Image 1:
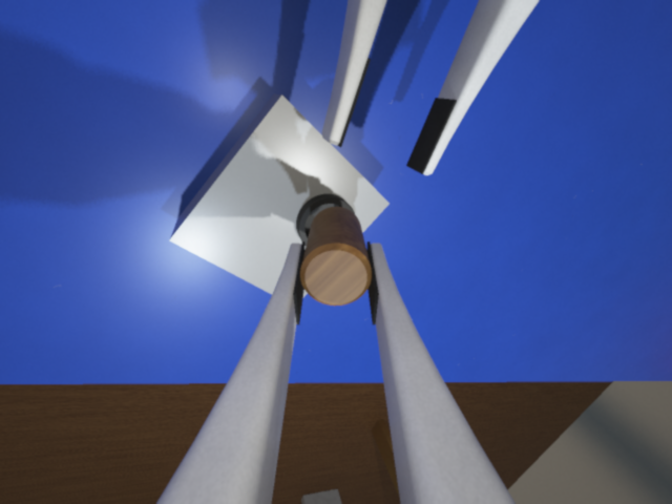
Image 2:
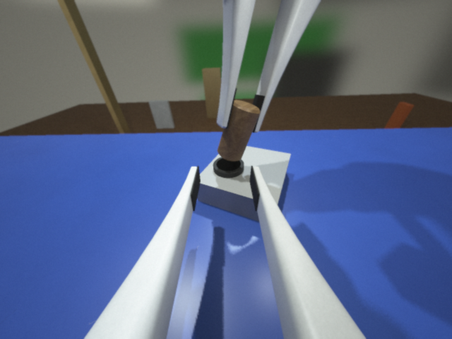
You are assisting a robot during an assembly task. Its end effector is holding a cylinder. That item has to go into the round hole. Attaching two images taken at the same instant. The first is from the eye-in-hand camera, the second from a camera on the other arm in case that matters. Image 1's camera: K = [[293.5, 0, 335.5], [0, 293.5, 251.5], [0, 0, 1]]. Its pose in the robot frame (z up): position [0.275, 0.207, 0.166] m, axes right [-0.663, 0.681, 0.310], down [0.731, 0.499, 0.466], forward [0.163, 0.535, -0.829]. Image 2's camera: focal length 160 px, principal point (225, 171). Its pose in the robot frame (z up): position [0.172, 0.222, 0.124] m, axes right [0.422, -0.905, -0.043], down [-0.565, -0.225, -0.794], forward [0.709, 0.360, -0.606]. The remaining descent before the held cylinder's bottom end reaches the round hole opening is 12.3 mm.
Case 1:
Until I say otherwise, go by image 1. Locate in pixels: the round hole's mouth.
(328, 226)

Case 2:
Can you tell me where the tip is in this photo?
(336, 230)

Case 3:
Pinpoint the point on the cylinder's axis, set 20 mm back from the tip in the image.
(336, 246)

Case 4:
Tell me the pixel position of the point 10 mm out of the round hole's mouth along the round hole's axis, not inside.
(334, 234)

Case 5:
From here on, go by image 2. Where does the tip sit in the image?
(229, 154)

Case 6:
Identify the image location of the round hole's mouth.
(228, 163)

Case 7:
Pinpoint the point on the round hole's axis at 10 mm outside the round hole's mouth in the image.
(228, 155)

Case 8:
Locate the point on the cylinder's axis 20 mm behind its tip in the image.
(235, 135)

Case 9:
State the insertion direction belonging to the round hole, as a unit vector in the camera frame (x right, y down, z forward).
[0.04, 0.79, 0.61]

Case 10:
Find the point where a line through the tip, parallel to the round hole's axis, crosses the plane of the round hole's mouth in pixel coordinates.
(229, 165)

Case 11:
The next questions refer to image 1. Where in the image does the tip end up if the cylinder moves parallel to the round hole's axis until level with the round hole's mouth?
(328, 220)

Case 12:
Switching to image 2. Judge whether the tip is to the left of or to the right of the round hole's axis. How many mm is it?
right, 1 mm

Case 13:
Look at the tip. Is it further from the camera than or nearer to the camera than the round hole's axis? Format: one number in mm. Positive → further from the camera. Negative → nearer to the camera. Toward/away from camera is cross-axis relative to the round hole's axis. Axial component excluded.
-3

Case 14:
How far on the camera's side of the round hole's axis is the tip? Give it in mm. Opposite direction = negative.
3

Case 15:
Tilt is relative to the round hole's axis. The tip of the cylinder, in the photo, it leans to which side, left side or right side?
left

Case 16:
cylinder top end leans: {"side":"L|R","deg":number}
{"side":"R","deg":18.7}

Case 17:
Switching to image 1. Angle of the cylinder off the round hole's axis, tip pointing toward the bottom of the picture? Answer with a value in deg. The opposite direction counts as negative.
5.0

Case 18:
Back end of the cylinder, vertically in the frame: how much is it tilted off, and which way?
5.0°, up

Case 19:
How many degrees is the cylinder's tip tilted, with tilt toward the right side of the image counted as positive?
18.0°

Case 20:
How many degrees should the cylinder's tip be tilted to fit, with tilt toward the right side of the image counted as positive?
-18.0°
